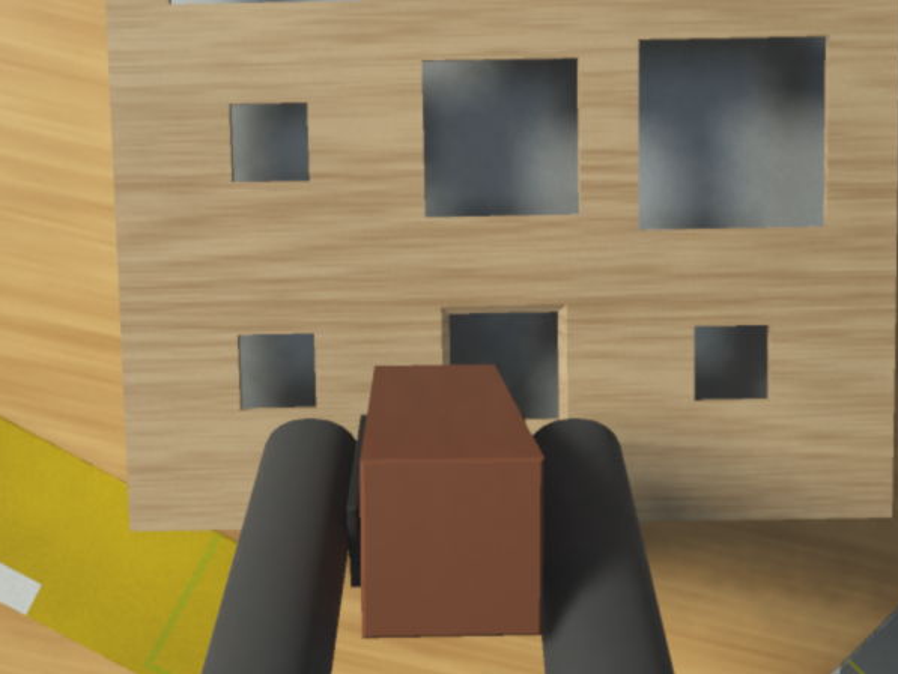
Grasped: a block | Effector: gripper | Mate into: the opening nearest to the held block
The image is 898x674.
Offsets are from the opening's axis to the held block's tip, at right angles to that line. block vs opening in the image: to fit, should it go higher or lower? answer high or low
high
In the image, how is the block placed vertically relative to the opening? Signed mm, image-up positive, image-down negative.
-3.5 mm
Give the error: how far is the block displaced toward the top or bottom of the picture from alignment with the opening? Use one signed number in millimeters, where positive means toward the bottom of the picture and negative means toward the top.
+3.5 mm
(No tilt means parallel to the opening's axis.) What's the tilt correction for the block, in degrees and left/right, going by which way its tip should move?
3° right
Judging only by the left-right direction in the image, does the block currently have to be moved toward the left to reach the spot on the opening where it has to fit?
No
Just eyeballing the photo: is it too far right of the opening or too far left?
It's too far left.
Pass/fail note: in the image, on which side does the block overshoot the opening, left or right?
Left
